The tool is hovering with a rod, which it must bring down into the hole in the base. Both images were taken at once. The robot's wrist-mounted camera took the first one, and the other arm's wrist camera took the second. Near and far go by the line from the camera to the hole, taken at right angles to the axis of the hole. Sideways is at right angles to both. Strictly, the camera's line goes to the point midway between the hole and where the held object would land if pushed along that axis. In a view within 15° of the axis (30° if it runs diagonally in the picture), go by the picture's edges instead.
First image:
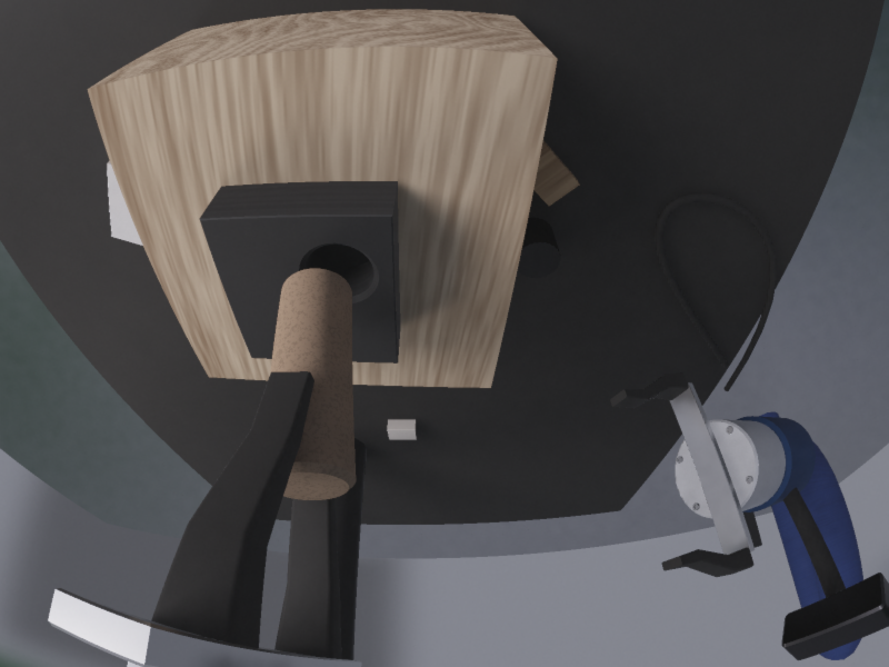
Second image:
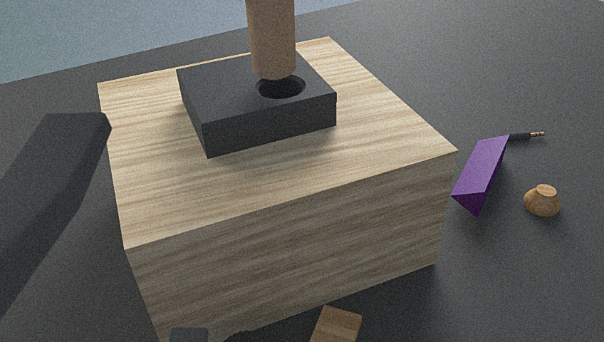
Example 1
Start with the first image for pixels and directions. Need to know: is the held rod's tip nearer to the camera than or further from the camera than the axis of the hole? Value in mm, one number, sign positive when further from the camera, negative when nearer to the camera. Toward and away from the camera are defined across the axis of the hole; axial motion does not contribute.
2.9
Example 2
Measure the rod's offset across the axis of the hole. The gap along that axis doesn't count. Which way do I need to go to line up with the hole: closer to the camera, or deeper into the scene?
Closer to the camera.
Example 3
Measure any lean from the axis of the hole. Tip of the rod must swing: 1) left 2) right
2
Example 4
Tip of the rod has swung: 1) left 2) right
1
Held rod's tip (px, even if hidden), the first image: (317, 291)
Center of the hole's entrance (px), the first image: (338, 275)
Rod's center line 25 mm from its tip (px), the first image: (313, 345)
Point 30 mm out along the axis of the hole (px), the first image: (324, 337)
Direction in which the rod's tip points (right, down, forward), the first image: [-0.13, -0.77, 0.63]
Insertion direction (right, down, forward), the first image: [-0.01, -0.75, 0.66]
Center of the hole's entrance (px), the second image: (280, 85)
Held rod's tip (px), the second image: (274, 69)
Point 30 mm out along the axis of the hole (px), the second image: (277, 37)
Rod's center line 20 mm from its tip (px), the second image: (272, 39)
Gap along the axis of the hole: 7.7 mm
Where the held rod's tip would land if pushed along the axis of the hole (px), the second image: (275, 81)
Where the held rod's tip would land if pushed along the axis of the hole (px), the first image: (321, 276)
